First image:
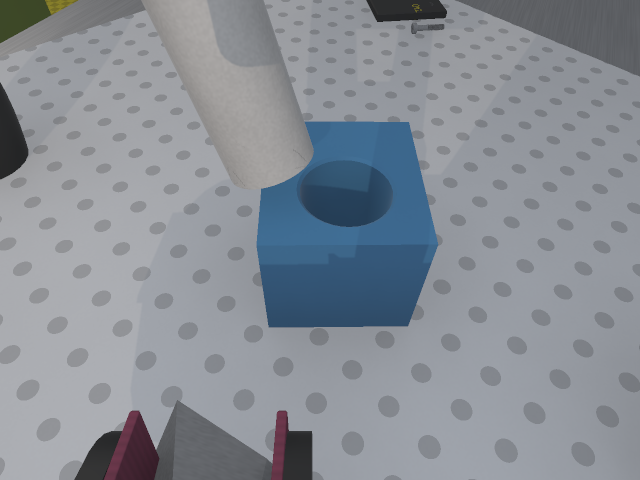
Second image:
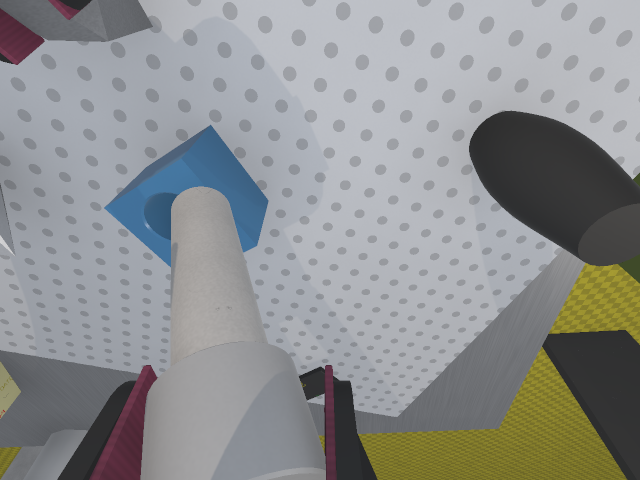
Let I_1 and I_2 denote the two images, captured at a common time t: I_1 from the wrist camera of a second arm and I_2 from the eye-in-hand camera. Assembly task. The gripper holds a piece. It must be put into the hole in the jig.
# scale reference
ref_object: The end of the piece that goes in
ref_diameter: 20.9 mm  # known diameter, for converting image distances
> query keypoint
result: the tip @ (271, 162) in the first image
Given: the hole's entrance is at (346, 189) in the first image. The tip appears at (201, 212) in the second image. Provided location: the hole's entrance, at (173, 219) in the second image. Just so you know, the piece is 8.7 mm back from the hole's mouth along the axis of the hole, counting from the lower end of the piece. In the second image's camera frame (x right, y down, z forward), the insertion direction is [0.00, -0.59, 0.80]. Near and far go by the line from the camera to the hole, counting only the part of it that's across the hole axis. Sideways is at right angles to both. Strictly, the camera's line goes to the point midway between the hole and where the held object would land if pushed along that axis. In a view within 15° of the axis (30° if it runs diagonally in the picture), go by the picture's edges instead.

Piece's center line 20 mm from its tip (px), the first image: (238, 82)
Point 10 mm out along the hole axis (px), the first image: (349, 158)
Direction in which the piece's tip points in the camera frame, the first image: [0.28, 0.72, 0.63]
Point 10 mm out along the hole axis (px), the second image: (164, 234)
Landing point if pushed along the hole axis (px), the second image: (208, 200)
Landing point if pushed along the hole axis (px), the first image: (273, 188)
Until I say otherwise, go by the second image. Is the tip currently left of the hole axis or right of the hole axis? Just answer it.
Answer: Right
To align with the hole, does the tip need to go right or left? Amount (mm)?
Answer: 7 mm left
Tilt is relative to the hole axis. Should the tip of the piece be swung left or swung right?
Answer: It should be swung right.
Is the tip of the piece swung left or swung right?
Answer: It's swung left.
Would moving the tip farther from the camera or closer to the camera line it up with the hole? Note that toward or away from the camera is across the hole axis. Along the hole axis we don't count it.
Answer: Farther
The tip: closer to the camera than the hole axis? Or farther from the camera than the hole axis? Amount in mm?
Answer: 17 mm closer
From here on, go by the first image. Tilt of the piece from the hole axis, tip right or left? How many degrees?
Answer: 17 degrees right
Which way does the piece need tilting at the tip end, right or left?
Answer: Left
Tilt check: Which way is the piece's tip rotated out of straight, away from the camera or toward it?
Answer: The tip is rotated 10° toward the camera.
